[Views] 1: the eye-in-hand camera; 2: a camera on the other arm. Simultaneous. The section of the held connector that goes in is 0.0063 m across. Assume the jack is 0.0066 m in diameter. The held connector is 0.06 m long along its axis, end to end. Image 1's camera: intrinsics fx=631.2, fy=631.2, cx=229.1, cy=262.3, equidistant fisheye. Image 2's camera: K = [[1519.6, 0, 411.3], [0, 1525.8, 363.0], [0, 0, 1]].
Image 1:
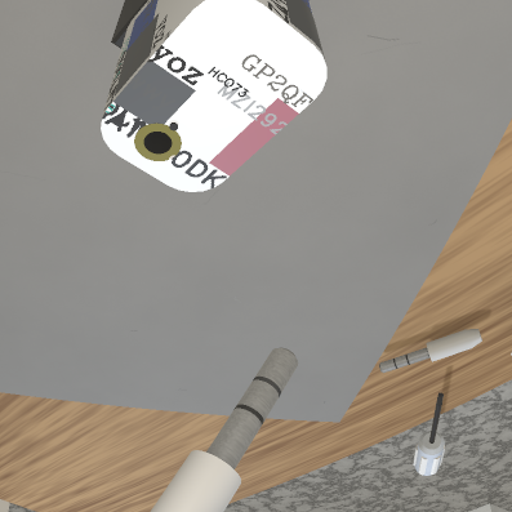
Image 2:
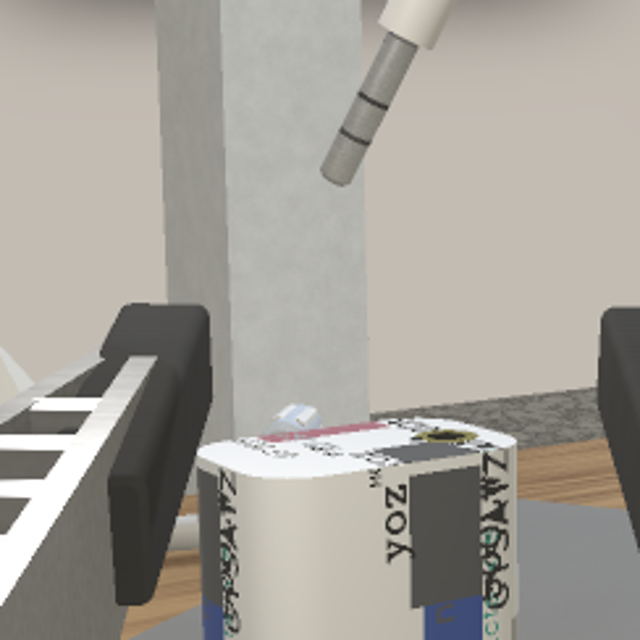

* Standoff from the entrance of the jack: 4.3 cm
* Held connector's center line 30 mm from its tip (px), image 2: (405, 35)
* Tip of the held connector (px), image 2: (332, 180)
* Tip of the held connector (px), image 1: (286, 355)
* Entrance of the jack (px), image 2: (446, 436)
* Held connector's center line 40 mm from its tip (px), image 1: (187, 510)
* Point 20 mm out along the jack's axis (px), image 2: (444, 320)
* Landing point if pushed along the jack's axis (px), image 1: (276, 216)
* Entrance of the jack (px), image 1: (157, 142)
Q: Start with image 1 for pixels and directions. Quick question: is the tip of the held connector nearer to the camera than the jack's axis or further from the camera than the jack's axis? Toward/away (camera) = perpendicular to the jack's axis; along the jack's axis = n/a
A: Further
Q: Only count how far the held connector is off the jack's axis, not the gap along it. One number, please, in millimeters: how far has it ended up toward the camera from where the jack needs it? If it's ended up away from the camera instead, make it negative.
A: -23 mm
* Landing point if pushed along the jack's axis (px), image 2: (338, 406)
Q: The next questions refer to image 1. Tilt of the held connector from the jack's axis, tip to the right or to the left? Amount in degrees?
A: Right, 30°
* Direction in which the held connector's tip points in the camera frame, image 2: [-0.46, 0.84, 0.28]
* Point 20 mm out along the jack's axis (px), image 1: (150, 200)
